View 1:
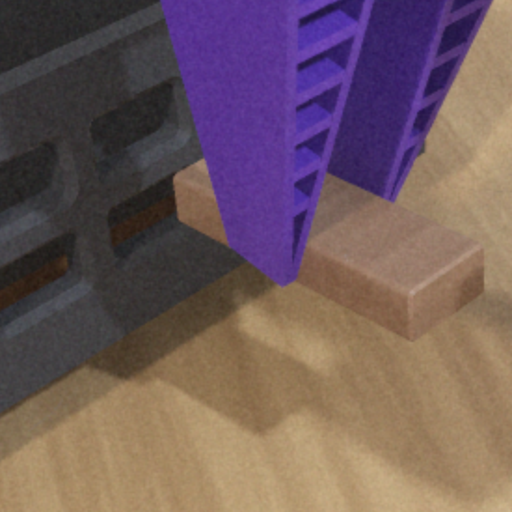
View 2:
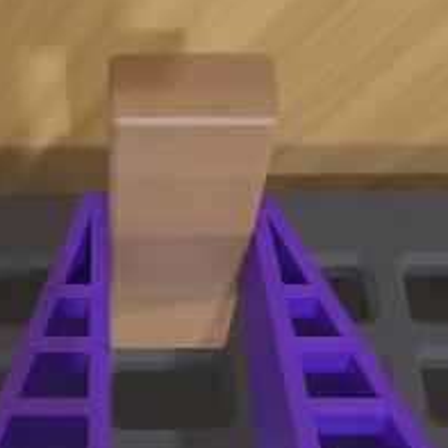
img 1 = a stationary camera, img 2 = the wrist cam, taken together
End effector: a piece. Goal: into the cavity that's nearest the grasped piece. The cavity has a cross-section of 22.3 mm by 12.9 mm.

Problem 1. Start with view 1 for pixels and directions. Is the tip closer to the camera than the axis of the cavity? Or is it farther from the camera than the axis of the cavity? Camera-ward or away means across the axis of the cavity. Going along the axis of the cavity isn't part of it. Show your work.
View 1: tip at (212, 177), cavity at (142, 130)
View 2: tip at (165, 320), cavity at (168, 387)
Let g be the gap along the axis, d the offset away from view 1's camera, and s the offset downward in view 1
s ≈ 2.8 mm
In view 1 it looks 16.6 mm out along the axis: 0.7 g + 0.72 d = 16.6
In view 2 it looks -2.3 mm across the axis (right is positive): -0.85 d + 0.53 s = -2.3
Solving: g = 19.1 mm, d = 4.5 mm
So: farther
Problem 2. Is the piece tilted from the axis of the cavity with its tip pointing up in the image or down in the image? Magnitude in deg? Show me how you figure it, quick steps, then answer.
Tip at (212, 177)
50 mm back along its center line: (394, 266)
If it were straight, that would be at (394, 260)
The difference has a component of 5.1 px down in the image
At about 5.43 px/mm, that's 5.1 / 5.43 = 0.9 mm
Its rear end leans asin(0.9 / 50) = 1° that way, so its tip points up in the image
So: up, 1°
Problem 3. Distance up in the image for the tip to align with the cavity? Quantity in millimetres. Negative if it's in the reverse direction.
+2.8
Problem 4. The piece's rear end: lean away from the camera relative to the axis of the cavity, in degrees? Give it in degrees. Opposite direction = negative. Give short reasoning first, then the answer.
If it were straight, the piece would be seen about 47° from end-on
It's seen about 48° from end-on
Its rear end leans 48 - 47 = 1° farther from the camera, so its tip points closer to the camera
So: +1
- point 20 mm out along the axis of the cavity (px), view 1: (206, 159)
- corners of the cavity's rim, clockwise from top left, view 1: (94, 124), (178, 82), (186, 136), (105, 179)
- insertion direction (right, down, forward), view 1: [-0.74, -0.33, 0.58]
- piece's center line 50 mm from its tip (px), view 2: (185, 151)
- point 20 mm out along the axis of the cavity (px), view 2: (174, 345)
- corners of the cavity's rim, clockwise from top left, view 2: (110, 357), (223, 356), (228, 419), (110, 420)
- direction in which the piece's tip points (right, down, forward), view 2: [0.00, 0.52, 0.85]
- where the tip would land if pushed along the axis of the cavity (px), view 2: (159, 363)
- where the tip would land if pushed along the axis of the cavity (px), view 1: (150, 149)
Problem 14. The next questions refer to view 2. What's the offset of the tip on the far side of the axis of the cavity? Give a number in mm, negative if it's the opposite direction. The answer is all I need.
+4.8
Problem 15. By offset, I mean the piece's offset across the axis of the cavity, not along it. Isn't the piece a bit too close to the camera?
No
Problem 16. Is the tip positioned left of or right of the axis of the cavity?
left
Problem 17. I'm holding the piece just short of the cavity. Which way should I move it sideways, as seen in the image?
Right.
